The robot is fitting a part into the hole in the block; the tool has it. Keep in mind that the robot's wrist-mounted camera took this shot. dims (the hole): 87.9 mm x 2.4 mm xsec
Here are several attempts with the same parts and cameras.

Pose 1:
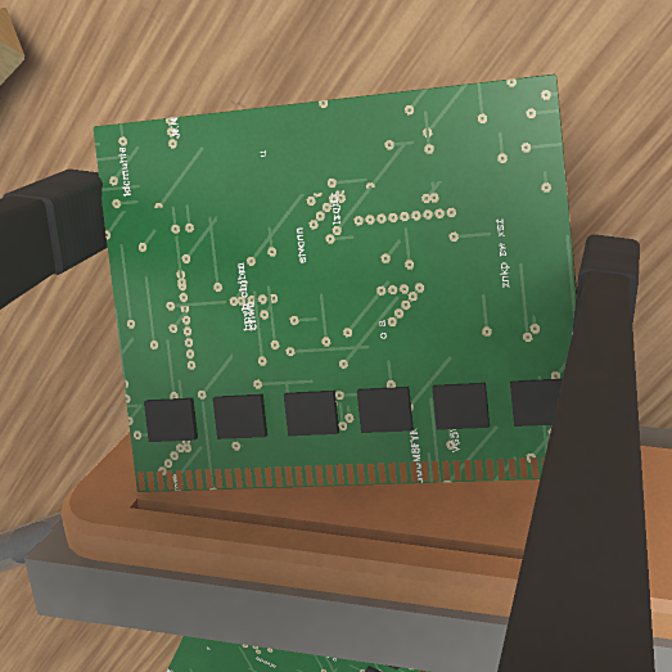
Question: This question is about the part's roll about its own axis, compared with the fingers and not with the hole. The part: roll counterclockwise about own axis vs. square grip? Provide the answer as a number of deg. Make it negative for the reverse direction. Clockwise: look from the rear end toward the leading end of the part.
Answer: -2

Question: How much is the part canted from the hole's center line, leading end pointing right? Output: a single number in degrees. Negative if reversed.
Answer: 4

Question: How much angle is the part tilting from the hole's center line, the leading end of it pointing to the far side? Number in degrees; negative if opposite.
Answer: -20

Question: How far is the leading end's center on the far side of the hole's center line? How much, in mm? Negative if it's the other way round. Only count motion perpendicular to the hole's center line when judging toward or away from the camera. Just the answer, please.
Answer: 3.1

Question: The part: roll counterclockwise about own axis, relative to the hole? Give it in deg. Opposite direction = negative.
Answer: -2

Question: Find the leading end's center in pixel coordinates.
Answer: (355, 483)

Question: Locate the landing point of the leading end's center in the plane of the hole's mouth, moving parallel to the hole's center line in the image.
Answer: (357, 520)

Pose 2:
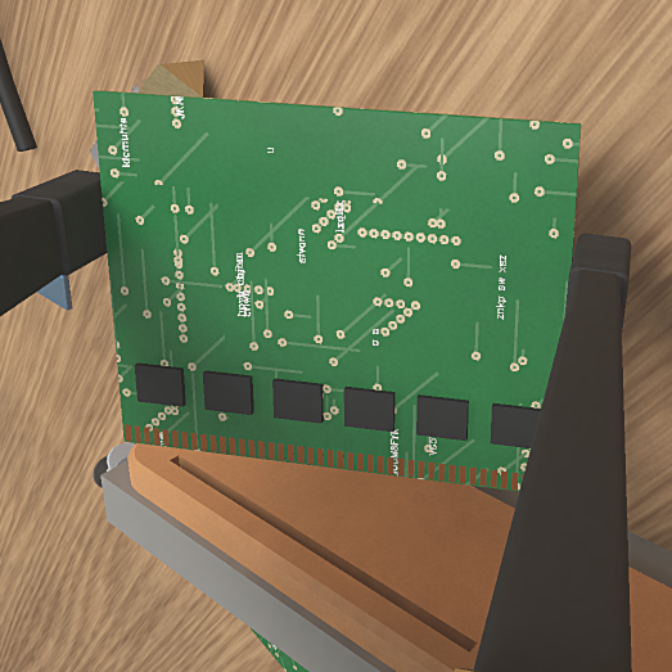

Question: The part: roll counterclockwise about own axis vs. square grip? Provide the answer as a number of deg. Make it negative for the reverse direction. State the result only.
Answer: 0

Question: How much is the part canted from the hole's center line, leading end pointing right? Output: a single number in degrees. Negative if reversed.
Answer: 0

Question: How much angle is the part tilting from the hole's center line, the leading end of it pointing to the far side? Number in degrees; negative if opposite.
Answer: -6

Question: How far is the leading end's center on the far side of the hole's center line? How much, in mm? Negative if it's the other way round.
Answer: -6.7

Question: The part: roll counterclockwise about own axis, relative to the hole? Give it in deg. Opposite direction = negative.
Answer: 23

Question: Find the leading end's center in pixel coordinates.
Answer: (334, 466)

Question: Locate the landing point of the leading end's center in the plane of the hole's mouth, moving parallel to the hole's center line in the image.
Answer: (335, 560)

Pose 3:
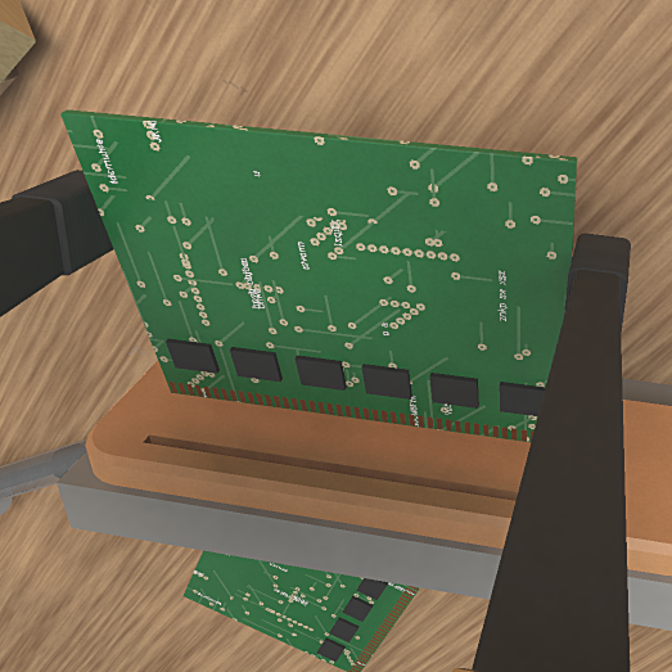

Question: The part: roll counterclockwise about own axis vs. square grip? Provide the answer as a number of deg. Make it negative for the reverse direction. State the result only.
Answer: 0

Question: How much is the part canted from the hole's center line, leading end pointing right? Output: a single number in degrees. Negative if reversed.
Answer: 4

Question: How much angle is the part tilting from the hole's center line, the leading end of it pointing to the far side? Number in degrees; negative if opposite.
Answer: 8

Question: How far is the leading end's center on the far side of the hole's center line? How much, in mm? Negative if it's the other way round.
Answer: 5.7

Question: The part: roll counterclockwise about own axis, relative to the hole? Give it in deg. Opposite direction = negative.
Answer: 0

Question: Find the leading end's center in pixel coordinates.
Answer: (361, 416)

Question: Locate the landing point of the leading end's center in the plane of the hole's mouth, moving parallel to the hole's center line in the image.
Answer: (363, 445)

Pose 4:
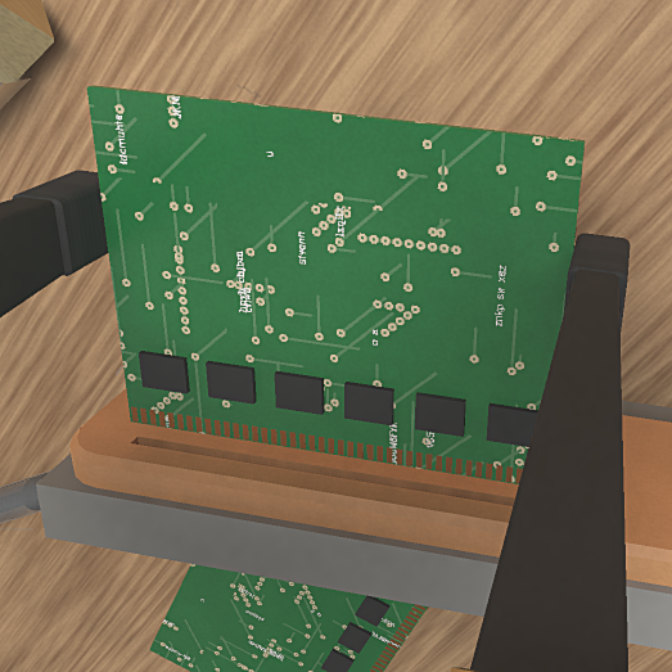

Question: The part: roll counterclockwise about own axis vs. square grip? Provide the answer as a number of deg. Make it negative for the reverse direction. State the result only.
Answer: 0

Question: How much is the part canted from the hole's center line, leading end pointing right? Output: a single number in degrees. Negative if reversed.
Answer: 0

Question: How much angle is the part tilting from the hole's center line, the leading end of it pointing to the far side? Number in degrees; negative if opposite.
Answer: 0

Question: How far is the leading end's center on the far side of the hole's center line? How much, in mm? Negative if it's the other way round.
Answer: 0.0

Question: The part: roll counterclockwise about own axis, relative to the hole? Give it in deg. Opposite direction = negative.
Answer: 0

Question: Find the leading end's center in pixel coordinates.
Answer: (335, 452)

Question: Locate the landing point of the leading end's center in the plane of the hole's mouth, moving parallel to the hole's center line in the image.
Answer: (335, 472)

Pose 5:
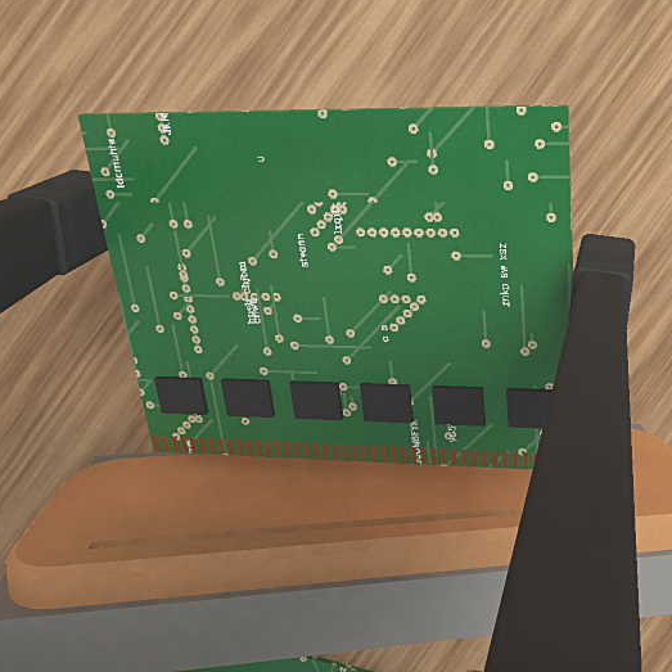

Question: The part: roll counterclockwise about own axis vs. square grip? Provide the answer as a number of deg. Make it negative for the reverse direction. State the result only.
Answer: 0

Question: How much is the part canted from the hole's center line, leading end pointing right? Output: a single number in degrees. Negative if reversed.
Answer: 6

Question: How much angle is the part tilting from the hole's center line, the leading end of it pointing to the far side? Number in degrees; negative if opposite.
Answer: 7

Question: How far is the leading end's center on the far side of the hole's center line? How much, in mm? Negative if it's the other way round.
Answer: 0.7

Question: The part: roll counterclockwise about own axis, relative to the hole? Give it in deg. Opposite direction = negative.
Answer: -19

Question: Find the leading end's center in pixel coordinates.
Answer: (359, 459)

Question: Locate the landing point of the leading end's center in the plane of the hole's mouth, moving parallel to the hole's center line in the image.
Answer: (359, 521)

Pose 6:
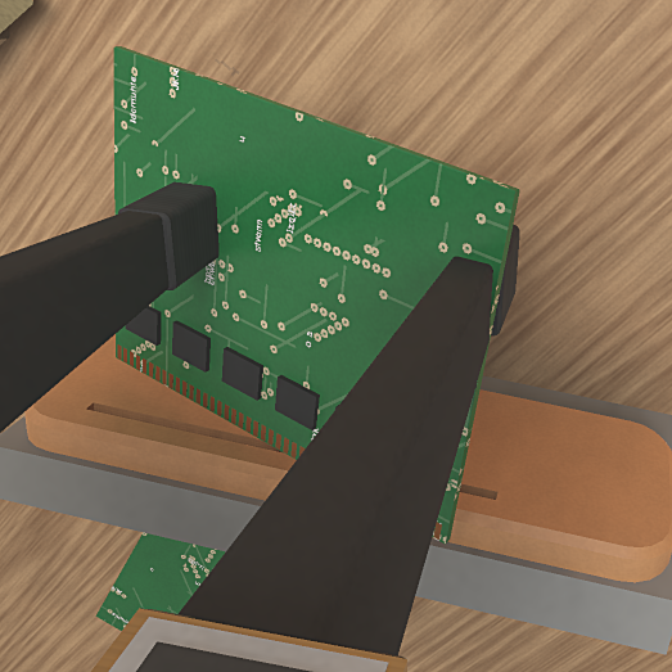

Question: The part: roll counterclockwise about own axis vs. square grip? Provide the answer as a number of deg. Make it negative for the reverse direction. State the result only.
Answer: -18

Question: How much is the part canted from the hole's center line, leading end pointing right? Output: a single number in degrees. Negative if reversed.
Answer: -3

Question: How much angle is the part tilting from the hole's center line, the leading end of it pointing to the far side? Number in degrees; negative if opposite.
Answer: 1

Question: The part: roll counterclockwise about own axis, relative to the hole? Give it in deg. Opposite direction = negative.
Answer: -18

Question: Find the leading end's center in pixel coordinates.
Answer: (267, 440)

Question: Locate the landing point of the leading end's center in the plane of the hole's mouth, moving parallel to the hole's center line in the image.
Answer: (266, 451)

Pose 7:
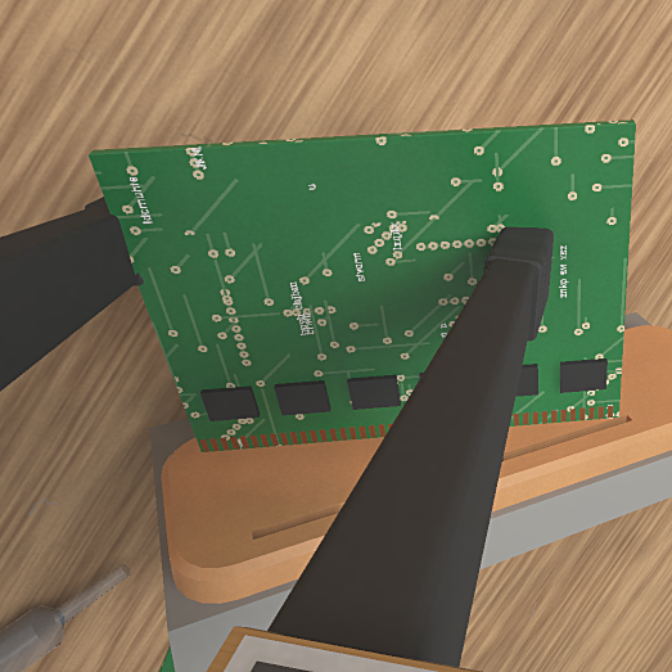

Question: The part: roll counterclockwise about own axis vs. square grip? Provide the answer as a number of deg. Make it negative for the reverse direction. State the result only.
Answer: 14

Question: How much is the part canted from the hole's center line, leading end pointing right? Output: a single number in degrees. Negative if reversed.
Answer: 5

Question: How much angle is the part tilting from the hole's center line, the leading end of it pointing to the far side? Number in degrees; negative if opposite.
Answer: 9

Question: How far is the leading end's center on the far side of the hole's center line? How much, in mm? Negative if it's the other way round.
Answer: -0.5

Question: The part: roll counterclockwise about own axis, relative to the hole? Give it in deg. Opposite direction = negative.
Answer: -22

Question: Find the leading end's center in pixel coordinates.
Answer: (414, 432)

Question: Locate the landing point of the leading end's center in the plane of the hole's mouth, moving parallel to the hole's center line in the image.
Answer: (414, 472)

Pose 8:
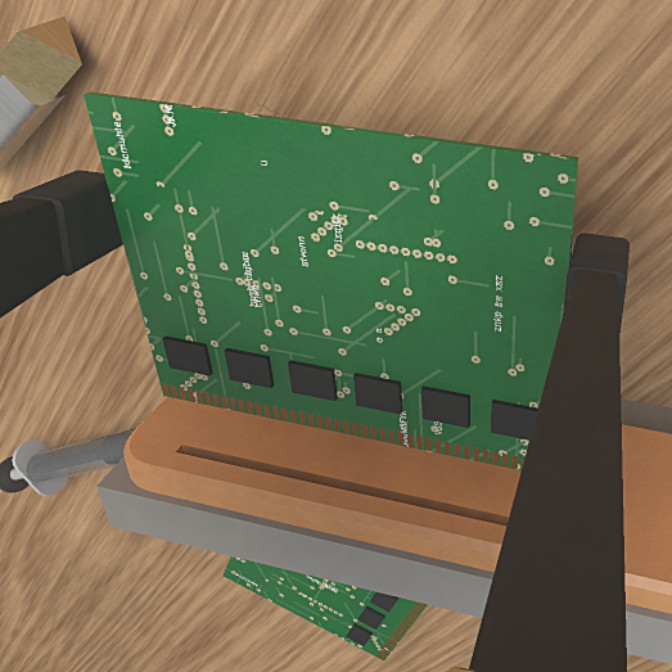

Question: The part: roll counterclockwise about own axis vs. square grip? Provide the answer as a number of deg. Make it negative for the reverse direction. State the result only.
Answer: -4

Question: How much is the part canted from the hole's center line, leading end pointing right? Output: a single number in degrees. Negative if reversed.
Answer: 0

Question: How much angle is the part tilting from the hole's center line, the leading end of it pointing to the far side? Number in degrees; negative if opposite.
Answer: 0

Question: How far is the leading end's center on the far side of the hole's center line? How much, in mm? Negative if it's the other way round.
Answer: 0.0

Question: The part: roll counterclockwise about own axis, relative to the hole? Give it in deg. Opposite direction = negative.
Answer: 0

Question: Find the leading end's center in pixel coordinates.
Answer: (350, 432)

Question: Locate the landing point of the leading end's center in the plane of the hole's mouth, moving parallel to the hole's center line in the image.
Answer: (356, 488)
